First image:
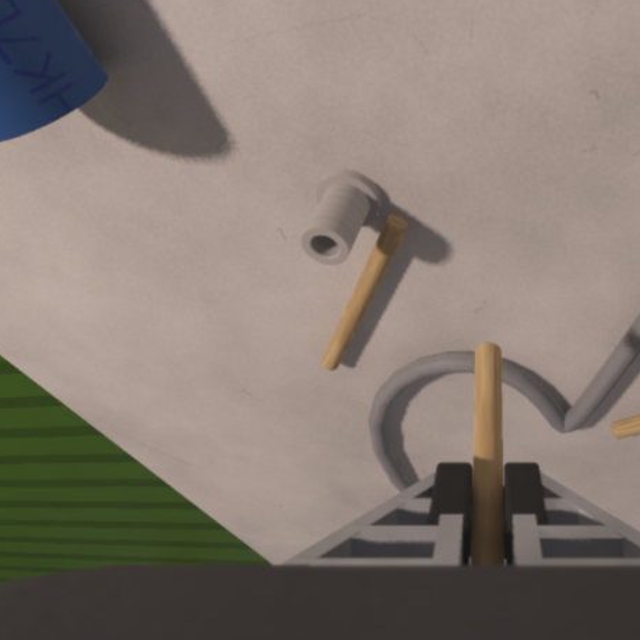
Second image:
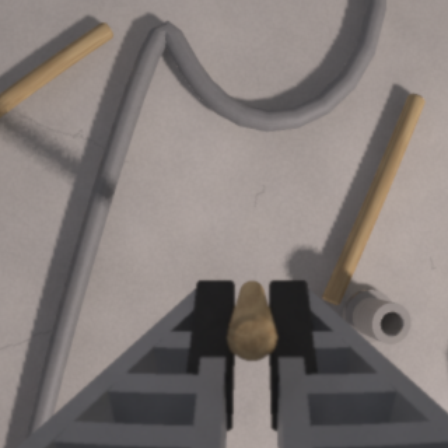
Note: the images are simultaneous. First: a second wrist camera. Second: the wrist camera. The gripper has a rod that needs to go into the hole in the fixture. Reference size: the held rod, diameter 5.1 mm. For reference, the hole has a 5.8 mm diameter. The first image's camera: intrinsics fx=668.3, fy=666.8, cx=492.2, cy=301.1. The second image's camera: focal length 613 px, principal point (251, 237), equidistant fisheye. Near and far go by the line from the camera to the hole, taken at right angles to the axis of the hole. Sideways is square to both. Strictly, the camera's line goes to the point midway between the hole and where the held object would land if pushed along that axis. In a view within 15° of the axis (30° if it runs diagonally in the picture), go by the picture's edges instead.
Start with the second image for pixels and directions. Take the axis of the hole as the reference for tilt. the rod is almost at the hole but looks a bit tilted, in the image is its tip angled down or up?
its tip is angled up.
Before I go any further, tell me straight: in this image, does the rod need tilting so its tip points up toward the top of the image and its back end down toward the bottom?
No
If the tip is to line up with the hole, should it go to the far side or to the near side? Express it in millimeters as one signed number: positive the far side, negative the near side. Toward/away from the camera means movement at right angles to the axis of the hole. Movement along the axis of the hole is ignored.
36.9
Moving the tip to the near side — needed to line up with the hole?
No
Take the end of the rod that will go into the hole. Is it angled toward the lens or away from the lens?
Away from the lens
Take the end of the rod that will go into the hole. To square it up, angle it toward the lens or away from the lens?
Toward the lens
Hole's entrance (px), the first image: (324, 247)
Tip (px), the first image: (488, 348)
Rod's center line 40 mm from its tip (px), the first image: (487, 548)
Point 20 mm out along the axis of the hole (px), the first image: (290, 317)
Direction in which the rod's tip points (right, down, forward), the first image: [0.00, -0.72, 0.70]
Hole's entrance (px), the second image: (391, 323)
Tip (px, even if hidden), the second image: (252, 292)
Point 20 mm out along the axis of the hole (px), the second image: (426, 335)
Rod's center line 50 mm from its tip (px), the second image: (252, 325)
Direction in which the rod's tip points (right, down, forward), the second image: [0.00, 0.01, 1.00]
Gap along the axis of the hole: 14.1 mm
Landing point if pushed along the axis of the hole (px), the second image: (242, 288)
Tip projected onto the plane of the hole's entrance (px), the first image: (498, 297)
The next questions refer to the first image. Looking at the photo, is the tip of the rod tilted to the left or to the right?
To the left.
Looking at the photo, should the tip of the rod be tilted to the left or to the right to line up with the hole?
To the right.
